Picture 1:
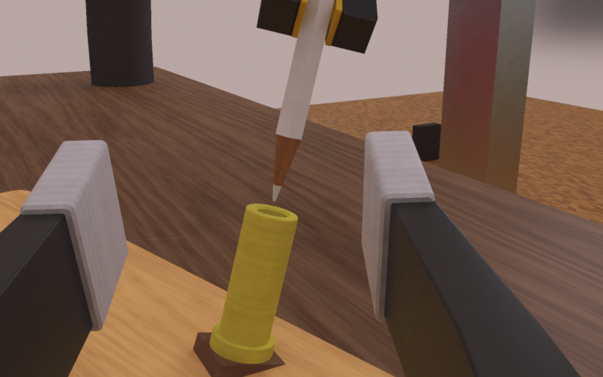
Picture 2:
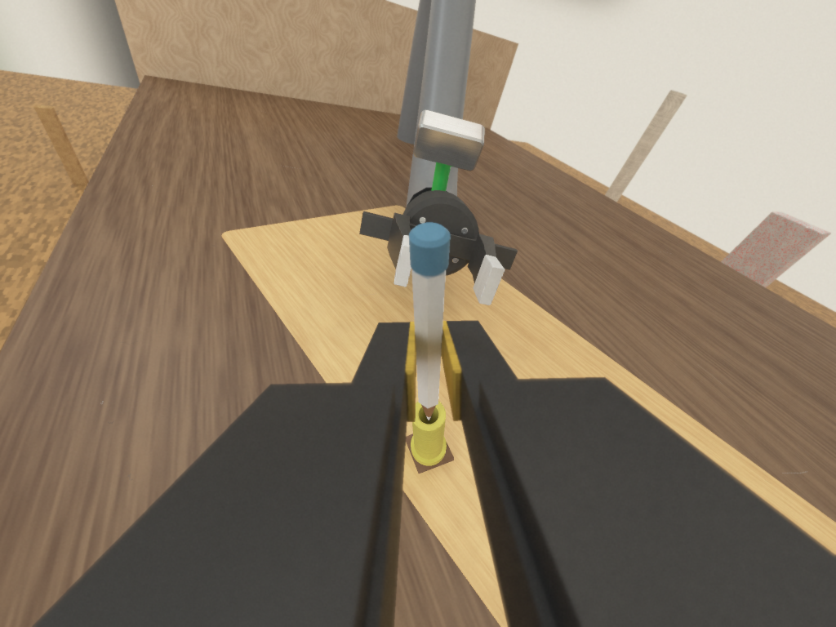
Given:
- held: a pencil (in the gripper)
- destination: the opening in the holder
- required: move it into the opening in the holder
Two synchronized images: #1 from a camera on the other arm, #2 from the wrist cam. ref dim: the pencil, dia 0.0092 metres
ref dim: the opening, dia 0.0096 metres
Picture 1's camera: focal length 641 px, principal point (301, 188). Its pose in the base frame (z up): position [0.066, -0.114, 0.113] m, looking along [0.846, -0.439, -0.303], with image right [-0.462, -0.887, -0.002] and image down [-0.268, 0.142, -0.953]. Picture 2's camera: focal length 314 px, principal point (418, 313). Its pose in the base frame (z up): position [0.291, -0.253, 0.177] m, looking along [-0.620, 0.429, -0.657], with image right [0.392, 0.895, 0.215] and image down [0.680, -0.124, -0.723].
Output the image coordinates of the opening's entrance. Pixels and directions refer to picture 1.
(272, 211)
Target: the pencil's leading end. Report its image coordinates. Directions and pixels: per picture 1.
(273, 200)
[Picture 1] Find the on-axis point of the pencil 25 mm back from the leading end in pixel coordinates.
(292, 122)
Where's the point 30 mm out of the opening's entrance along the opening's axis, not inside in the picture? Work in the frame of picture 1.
(294, 115)
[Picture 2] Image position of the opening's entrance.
(428, 413)
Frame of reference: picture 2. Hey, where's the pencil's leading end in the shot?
(428, 419)
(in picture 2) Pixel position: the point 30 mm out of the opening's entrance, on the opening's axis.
(428, 381)
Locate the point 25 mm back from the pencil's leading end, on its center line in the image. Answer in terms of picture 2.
(428, 392)
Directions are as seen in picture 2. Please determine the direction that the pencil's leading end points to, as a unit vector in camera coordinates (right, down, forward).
[0.02, 0.67, 0.75]
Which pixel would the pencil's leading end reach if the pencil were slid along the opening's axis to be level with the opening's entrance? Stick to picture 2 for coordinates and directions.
(428, 421)
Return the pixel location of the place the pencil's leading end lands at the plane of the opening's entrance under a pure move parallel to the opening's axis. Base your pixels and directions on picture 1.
(272, 208)
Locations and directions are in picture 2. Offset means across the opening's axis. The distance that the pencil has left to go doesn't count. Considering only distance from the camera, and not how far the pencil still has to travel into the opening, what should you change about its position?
Move it farther from the camera
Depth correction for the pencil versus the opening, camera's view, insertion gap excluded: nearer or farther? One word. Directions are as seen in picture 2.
farther
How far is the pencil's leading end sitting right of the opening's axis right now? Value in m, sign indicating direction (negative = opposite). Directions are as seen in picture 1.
0.000
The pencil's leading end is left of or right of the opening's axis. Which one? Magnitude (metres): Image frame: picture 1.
0.000 m
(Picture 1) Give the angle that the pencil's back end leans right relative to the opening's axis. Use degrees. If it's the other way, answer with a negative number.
0.0
